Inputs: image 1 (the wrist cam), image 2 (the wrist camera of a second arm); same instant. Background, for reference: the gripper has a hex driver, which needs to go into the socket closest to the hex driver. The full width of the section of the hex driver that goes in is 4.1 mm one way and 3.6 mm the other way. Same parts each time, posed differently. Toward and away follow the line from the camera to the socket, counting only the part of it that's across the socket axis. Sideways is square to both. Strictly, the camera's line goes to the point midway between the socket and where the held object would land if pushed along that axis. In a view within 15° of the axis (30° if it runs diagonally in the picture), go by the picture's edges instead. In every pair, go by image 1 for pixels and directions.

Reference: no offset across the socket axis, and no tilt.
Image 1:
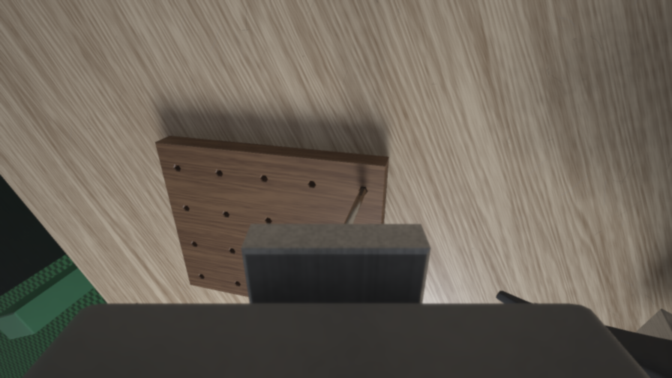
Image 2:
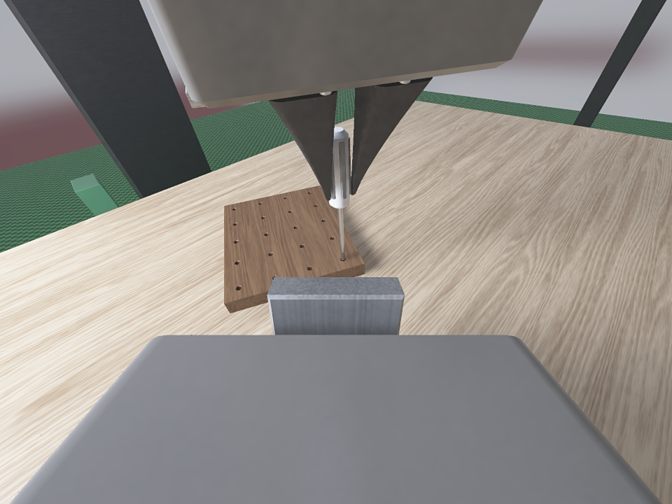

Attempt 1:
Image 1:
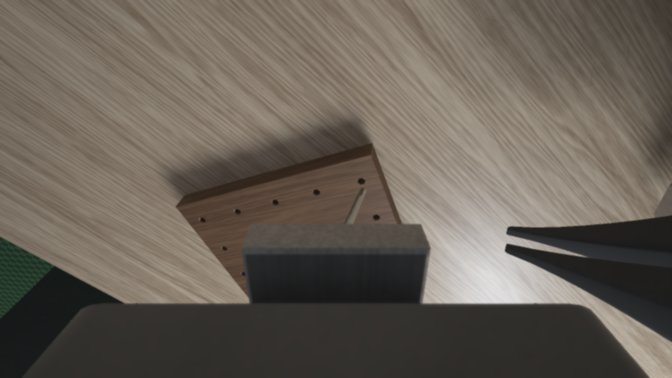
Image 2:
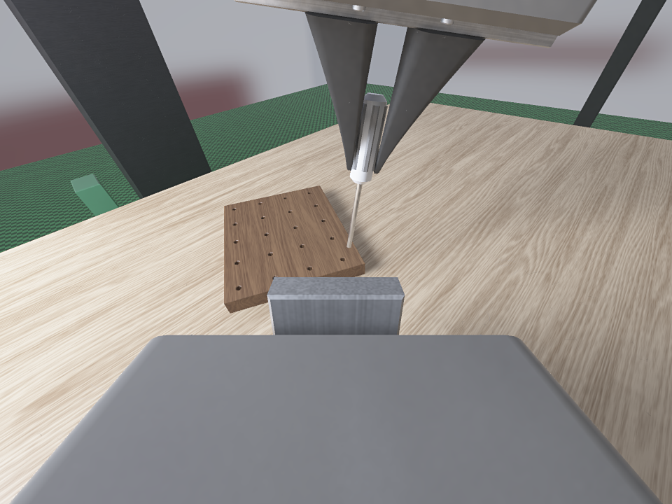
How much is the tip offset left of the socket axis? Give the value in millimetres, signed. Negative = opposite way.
-2

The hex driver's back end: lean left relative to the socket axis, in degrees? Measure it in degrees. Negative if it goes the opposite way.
8

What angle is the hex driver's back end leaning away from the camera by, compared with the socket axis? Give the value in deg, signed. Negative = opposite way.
-9

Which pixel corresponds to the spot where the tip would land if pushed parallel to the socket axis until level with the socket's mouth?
(365, 174)

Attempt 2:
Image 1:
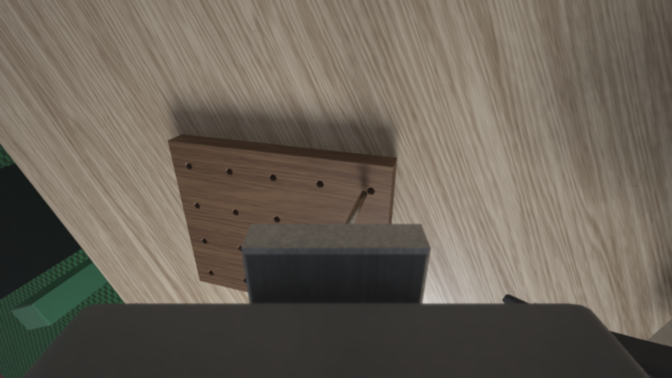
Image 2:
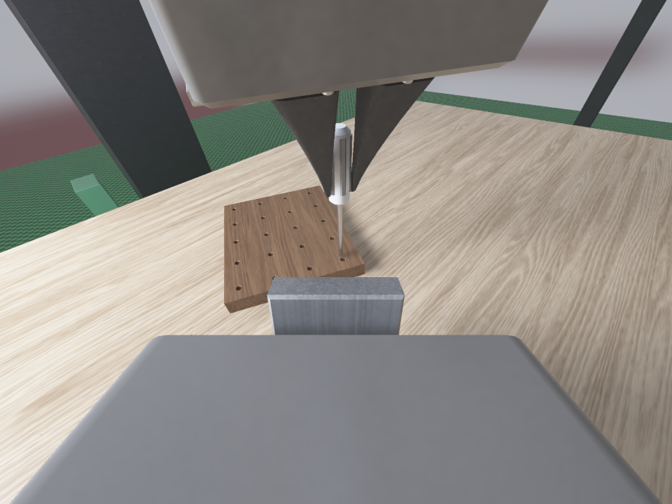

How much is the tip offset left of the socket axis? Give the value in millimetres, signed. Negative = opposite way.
3

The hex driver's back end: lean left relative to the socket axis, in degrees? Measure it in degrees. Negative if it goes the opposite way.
-1

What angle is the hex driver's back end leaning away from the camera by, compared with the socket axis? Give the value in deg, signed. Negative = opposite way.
-2

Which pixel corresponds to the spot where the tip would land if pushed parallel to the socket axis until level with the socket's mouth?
(364, 191)

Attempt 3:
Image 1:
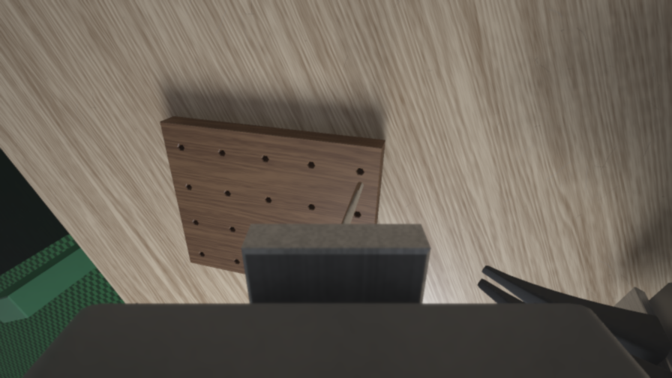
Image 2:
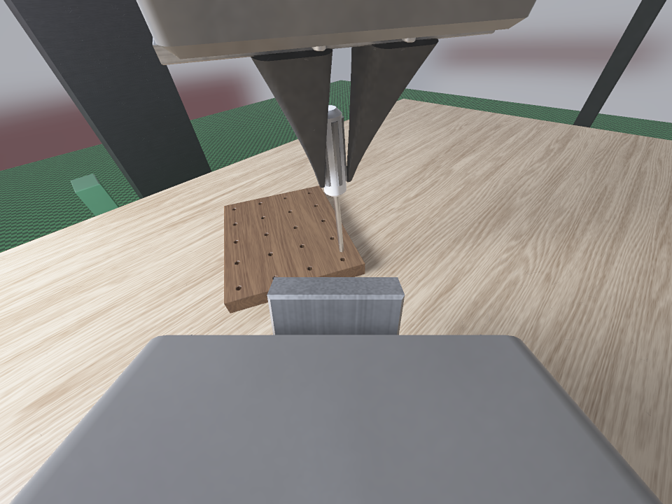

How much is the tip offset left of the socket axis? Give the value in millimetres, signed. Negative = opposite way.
-3

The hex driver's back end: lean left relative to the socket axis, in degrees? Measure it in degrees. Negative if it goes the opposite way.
-2

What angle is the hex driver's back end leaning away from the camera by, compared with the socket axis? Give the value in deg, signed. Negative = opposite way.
2

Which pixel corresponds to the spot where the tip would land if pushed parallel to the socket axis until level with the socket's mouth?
(364, 174)

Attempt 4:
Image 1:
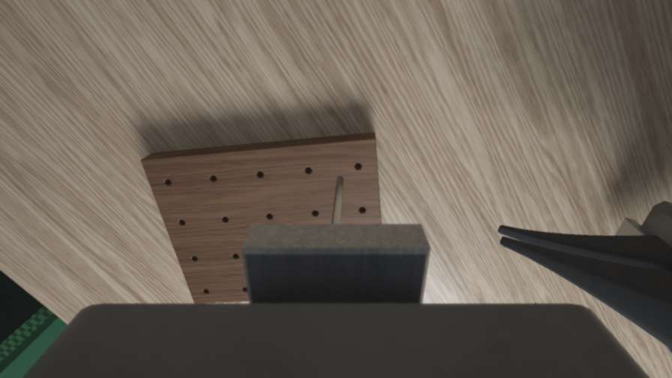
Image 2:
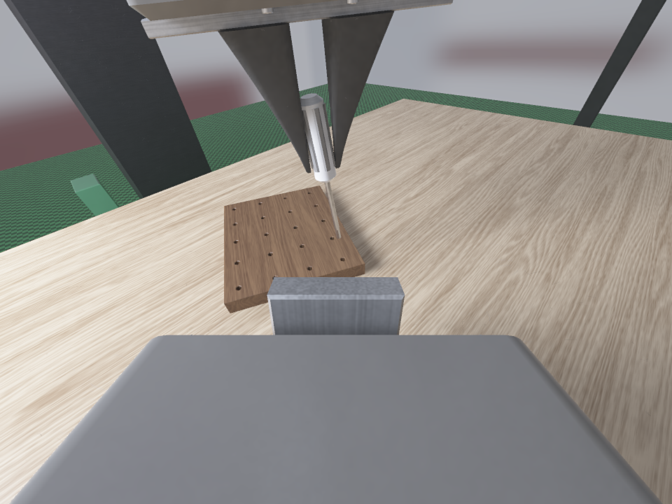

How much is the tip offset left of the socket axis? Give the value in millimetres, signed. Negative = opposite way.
10

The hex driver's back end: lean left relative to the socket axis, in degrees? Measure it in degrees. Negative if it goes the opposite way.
-1

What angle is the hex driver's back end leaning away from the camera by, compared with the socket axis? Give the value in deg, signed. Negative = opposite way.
6

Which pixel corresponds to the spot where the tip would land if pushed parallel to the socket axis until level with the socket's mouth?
(341, 167)

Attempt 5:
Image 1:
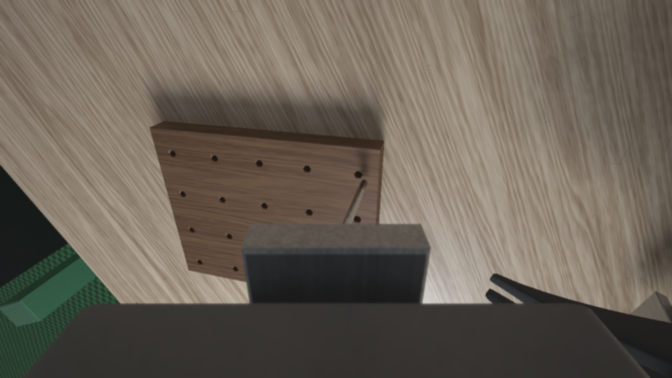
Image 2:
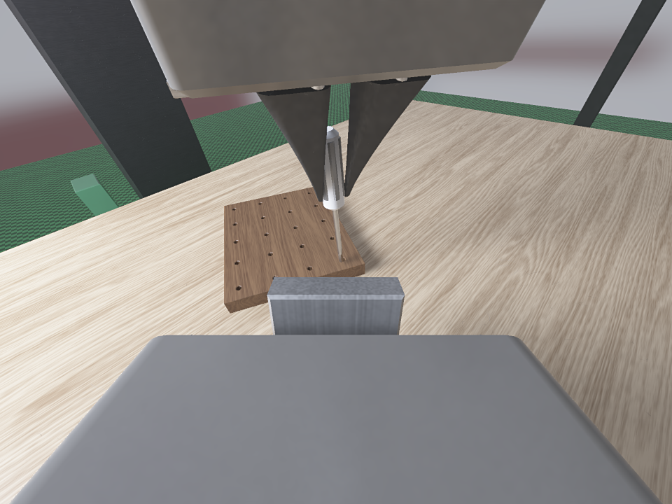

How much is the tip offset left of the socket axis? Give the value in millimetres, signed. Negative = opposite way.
-5

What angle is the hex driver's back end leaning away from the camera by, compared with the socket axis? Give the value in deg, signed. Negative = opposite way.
2

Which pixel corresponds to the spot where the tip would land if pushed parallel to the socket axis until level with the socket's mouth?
(365, 180)
